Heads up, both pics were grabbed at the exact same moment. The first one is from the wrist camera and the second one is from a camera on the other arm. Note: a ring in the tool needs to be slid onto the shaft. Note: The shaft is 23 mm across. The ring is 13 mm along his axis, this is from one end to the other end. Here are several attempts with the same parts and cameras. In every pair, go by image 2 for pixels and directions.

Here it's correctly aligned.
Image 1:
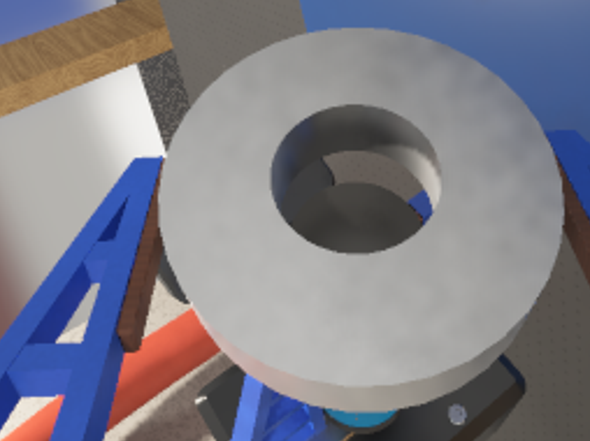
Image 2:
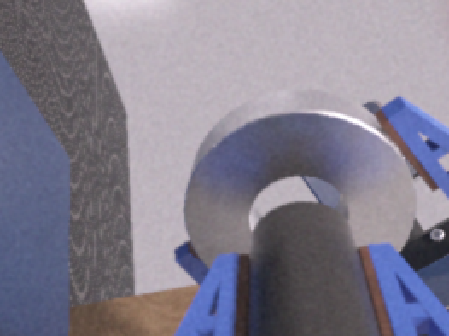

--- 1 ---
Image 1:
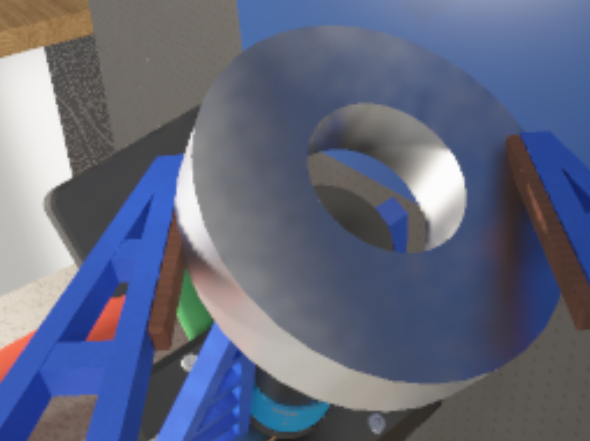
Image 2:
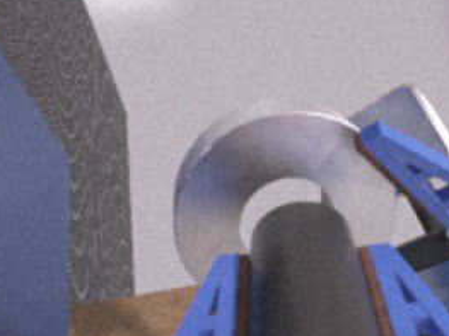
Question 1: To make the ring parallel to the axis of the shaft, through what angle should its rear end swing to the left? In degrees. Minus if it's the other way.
-10.2

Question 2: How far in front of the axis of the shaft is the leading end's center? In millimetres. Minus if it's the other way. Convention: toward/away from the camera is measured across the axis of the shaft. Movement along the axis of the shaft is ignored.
-1.6

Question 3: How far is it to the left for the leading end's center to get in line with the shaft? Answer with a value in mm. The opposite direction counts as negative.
-2.7
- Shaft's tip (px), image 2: (301, 244)
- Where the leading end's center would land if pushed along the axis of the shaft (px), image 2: (290, 250)

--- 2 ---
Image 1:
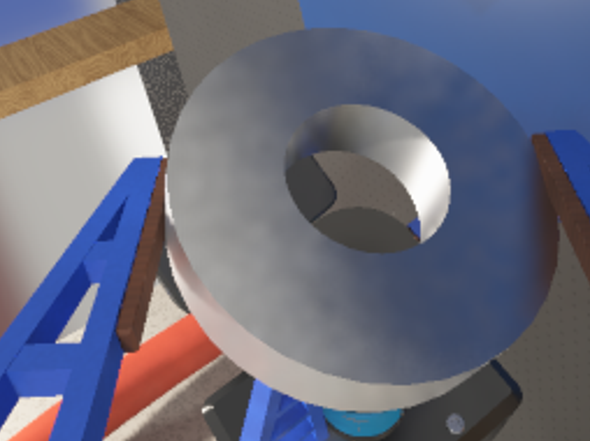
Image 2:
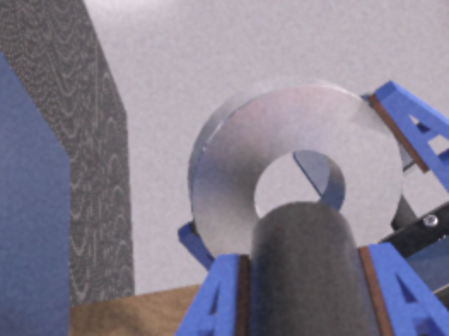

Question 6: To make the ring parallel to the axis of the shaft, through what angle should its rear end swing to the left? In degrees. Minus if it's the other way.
-12.8

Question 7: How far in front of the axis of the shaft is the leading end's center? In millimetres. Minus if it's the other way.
1.4

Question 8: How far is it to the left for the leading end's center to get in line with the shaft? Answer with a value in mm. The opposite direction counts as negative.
1.1
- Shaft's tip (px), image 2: (301, 244)
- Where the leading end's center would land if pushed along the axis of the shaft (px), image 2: (306, 238)

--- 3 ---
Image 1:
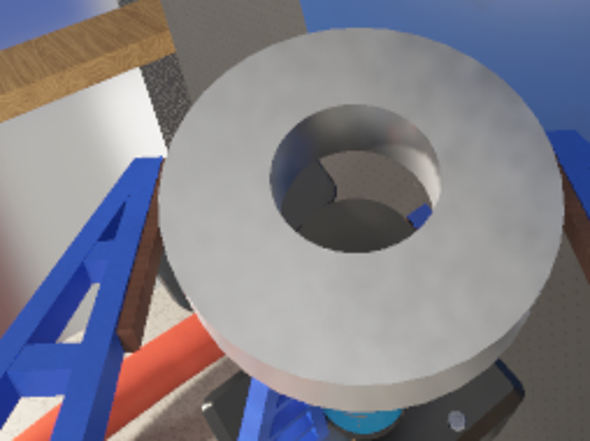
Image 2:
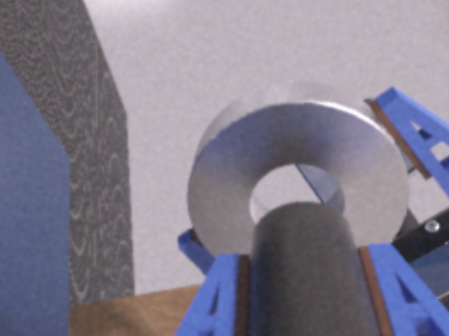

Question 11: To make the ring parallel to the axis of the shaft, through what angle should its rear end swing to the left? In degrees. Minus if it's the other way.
0.1

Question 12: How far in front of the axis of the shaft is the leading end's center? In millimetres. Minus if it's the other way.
-0.1

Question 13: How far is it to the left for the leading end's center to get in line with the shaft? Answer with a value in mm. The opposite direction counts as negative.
-0.1
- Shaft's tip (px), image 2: (301, 244)
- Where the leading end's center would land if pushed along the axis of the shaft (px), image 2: (301, 244)

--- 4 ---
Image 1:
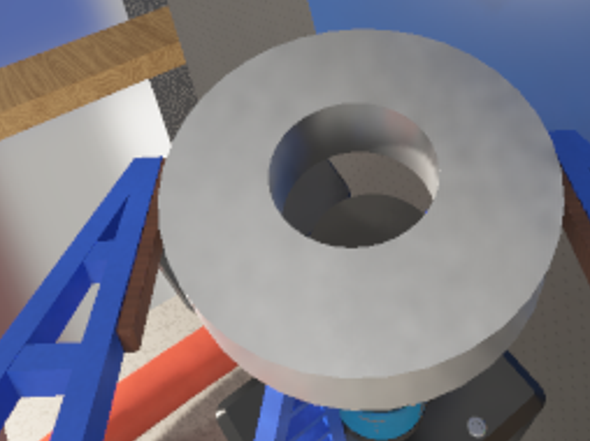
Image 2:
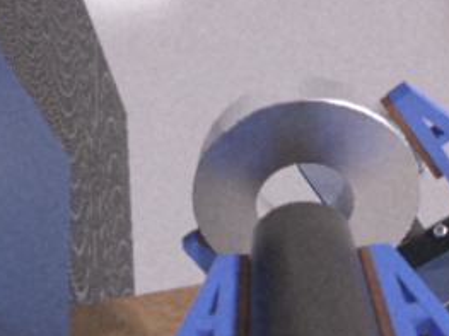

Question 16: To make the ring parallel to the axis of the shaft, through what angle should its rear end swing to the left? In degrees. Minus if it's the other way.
0.5

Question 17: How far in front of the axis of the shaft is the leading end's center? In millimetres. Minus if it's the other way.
1.4

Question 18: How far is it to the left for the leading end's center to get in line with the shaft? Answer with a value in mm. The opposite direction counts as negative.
1.9
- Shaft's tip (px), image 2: (301, 244)
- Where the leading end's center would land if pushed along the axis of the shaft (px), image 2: (309, 238)
